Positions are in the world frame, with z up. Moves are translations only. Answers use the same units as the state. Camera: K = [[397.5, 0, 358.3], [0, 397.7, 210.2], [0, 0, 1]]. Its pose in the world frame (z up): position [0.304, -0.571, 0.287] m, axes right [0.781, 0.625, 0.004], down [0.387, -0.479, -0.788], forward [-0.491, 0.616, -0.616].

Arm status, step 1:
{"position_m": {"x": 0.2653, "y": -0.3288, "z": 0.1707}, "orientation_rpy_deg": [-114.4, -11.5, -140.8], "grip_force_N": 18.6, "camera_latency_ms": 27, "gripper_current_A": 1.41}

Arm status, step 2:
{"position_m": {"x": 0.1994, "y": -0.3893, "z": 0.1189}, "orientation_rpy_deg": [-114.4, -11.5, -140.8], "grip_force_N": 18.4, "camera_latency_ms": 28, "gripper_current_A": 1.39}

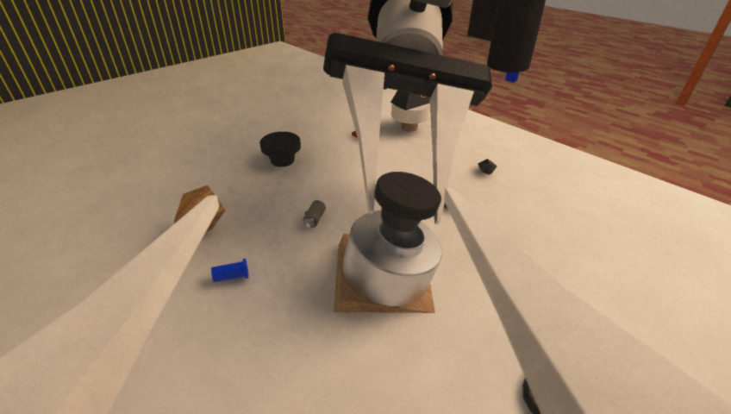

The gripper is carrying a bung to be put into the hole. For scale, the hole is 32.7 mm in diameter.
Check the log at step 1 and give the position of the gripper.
{"x": 0.2653, "y": -0.3288, "z": 0.1707}

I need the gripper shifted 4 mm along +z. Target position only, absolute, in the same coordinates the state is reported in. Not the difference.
{"x": 0.1994, "y": -0.3893, "z": 0.1229}

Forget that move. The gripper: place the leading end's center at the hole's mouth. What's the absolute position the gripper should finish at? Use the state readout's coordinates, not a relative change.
{"x": 0.2020, "y": -0.3873, "z": 0.1073}
